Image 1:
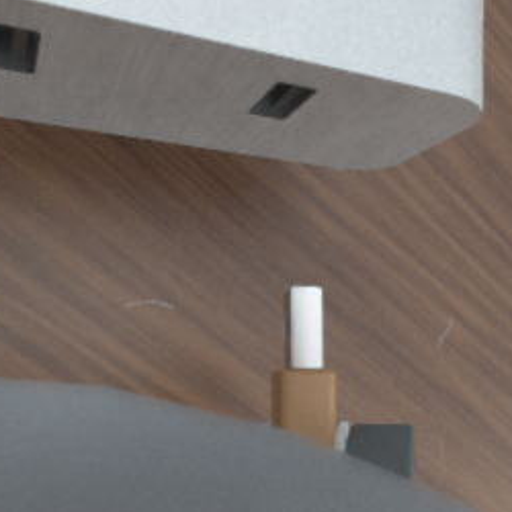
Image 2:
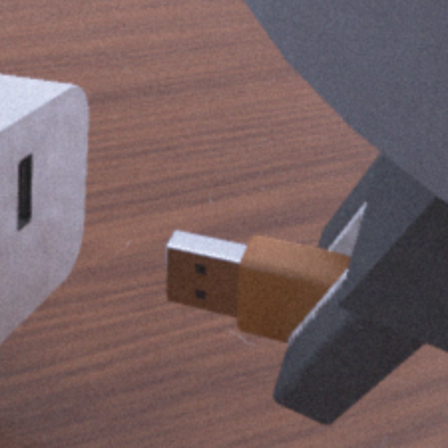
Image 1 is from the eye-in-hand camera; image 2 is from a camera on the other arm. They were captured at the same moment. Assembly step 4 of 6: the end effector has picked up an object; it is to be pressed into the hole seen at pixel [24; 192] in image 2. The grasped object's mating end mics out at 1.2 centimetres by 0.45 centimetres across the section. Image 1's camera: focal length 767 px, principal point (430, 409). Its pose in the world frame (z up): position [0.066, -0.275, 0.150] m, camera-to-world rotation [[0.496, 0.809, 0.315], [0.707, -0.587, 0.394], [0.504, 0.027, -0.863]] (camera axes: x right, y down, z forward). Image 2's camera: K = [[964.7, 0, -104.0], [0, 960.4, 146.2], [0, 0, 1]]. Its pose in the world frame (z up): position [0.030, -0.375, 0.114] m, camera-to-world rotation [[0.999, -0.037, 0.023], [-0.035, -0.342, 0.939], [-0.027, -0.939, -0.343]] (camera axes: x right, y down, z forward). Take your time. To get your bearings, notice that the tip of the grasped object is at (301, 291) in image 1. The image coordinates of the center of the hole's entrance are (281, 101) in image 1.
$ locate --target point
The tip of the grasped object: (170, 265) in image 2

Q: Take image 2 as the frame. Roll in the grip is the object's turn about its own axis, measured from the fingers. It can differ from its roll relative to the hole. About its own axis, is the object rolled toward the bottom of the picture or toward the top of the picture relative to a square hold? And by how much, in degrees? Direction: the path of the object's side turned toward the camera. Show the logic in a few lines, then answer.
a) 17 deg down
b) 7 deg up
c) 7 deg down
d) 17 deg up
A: Across its tip, its midline runs from (170, 237) to (170, 293)
Square in the fingers, that would run from (166, 244) to (174, 285)
So it's rolled about 17° toward the top of the picture
Answer: d

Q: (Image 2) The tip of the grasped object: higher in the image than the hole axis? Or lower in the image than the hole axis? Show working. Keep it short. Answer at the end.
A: Tip at (170, 265), hole at (24, 192)
Gap along the axis ≈ 23.6 mm
Pushed straight in, it lands at (40, 235)
Its miss has a component of 38.6 px toward the bottom of the picture
Scale that way ≈ 5.72 px/mm
Offset = 38.6 / 5.72 = 6.7 mm
Answer: Lower

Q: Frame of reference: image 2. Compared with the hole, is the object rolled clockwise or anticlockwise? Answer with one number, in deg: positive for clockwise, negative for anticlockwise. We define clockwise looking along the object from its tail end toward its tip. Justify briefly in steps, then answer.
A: Across its tip, its midline runs from (170, 237) to (170, 293)
Matched to the hole, that would run from (173, 233) to (167, 297)
So it's rolled about 14° anticlockwise
Answer: -14

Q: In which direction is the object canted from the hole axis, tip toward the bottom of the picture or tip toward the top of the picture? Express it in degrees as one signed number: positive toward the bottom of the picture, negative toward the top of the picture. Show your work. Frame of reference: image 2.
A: Tip at (170, 265)
20 mm back along its center line: (297, 295)
If it were straight, that would be at (297, 295)
The difference has a component of 0.0 px toward the top of the picture
At about 6.42 px/mm, that's 0.0 / 6.42 = 0.0 mm
Its tail end leans asin(0.0 / 20) = 0° that way
Answer: 0

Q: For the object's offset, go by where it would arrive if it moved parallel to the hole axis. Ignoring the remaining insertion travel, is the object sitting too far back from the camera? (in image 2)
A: Yes.

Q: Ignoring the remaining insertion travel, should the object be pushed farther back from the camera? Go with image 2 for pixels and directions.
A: No.
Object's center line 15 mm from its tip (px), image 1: (302, 390)
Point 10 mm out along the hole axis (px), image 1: (282, 177)
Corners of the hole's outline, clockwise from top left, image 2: (19, 162), (31, 154), (30, 220), (17, 230)
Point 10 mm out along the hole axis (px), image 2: (80, 203)
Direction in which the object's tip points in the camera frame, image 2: [-0.84, -0.17, 0.52]
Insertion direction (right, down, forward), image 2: [-0.84, -0.17, 0.52]
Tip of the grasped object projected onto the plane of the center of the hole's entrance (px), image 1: (300, 133)

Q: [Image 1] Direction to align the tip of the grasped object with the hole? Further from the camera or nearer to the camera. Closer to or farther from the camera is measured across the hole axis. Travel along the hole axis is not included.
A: Nearer

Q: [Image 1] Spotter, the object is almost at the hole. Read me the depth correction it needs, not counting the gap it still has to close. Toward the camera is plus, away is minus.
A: +12.6 mm
